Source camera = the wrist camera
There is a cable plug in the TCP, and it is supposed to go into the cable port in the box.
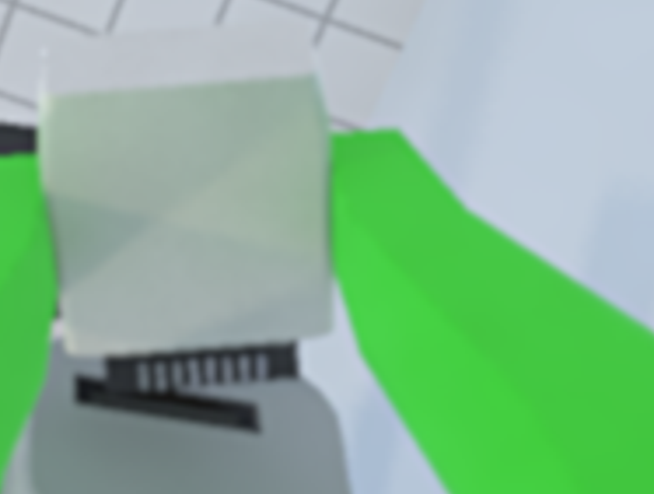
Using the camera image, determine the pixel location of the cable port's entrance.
(168, 403)
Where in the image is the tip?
(202, 373)
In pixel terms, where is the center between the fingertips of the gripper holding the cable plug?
(189, 204)
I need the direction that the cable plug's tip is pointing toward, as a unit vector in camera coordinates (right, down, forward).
[0.07, 0.83, 0.55]
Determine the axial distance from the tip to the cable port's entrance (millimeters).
5.3
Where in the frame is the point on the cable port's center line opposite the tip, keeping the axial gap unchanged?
(181, 369)
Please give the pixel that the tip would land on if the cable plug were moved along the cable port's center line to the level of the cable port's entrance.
(188, 408)
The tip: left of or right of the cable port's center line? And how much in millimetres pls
2.2 mm right
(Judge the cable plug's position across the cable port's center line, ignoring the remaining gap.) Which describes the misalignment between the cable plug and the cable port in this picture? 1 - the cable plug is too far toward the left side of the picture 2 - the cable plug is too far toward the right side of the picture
2
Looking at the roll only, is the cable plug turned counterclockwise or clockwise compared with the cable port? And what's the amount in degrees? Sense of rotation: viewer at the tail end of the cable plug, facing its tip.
0 degrees
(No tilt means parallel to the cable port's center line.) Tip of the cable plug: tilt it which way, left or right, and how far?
18° to the left
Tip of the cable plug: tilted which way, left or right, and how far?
18° to the right
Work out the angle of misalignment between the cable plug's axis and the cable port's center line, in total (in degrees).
19
